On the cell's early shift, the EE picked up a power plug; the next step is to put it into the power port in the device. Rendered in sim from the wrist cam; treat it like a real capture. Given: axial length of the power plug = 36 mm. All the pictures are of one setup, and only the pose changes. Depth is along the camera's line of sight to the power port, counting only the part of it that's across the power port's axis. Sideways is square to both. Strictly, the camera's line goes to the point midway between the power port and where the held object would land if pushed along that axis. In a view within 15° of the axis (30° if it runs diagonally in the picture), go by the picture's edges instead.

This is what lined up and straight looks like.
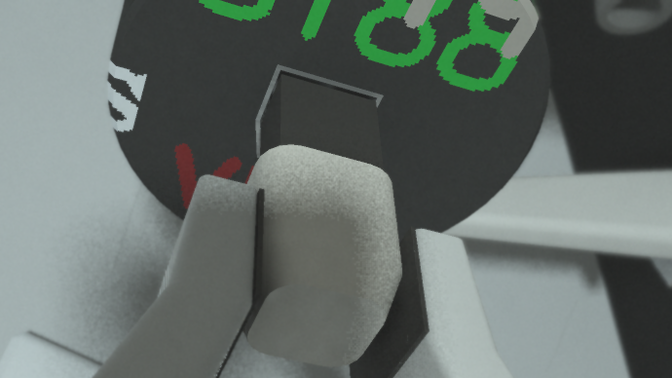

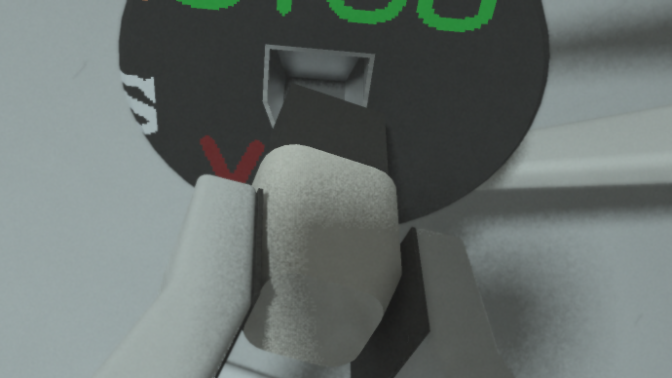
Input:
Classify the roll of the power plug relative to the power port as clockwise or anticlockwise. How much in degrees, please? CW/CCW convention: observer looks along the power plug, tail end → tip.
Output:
clockwise, 16°
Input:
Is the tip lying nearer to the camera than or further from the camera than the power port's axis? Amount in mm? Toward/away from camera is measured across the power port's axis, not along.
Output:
further, 2.5 mm
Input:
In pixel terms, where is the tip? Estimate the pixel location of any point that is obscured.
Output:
(319, 138)
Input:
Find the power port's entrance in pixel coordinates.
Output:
(315, 96)
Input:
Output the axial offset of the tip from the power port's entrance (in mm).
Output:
6.4 mm

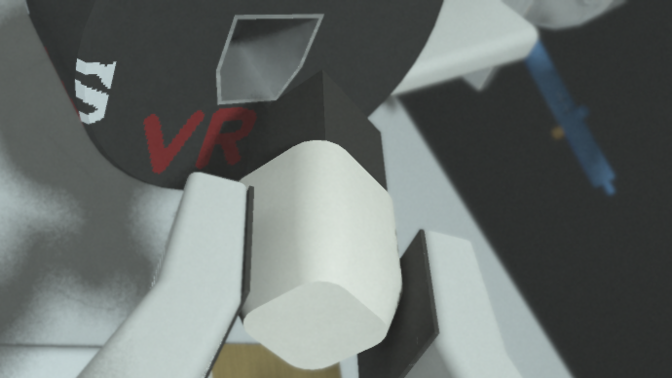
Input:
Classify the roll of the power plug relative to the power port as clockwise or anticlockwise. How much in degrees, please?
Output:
clockwise, 32°
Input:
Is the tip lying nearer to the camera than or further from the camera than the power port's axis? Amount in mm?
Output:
nearer, 0.1 mm
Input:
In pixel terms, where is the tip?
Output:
(310, 127)
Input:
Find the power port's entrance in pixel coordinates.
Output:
(263, 60)
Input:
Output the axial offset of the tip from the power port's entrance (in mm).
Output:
15.0 mm

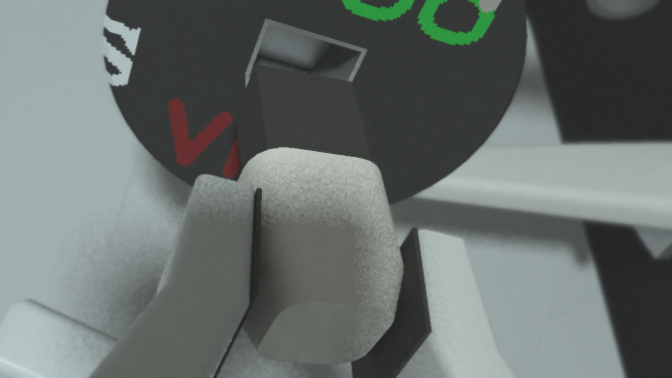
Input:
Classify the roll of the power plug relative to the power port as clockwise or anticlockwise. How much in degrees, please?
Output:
0°
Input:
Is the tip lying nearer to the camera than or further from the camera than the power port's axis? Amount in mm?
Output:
nearer, 2.0 mm
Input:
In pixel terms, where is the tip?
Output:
(286, 111)
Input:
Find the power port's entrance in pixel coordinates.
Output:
(297, 79)
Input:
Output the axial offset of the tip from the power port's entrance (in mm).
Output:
10.0 mm

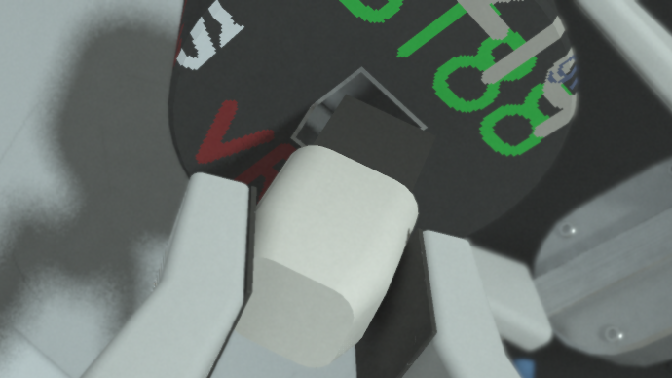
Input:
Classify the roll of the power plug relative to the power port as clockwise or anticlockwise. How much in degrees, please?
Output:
anticlockwise, 30°
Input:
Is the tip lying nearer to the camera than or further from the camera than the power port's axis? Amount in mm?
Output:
nearer, 1.9 mm
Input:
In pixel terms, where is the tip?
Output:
(372, 154)
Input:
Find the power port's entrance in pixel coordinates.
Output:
(353, 128)
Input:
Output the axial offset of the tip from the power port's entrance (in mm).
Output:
8.8 mm

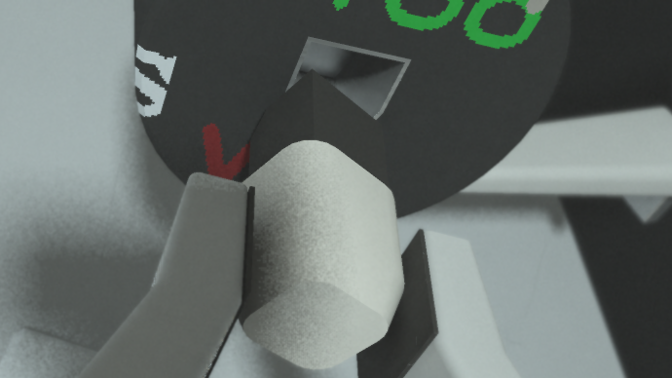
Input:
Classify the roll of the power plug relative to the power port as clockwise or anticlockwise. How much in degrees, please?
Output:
clockwise, 24°
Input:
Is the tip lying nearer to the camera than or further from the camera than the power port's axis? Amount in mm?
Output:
further, 1.5 mm
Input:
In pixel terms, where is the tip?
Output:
(310, 127)
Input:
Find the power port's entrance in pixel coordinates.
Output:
(338, 95)
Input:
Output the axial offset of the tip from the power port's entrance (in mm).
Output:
3.5 mm

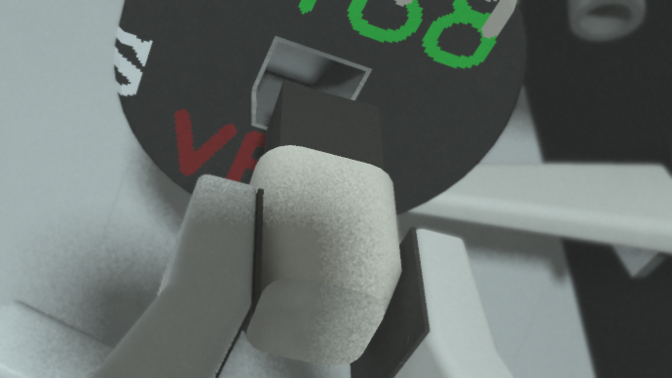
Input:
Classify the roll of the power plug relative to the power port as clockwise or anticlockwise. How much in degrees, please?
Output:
anticlockwise, 5°
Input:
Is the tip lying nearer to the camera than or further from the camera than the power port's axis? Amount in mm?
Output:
nearer, 0.8 mm
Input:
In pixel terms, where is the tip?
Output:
(314, 135)
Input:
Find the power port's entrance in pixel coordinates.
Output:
(303, 95)
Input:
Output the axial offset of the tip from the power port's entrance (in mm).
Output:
10.5 mm

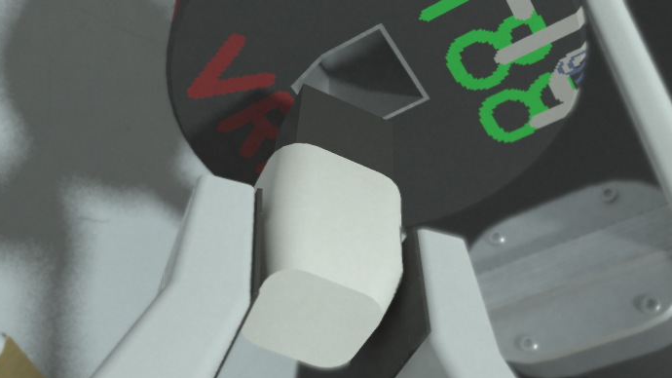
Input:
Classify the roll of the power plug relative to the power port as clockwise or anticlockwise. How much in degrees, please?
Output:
anticlockwise, 33°
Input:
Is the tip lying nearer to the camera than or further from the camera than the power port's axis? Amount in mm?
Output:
further, 2.6 mm
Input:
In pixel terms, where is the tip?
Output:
(325, 141)
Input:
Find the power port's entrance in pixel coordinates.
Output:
(356, 87)
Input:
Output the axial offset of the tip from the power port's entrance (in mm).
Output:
9.0 mm
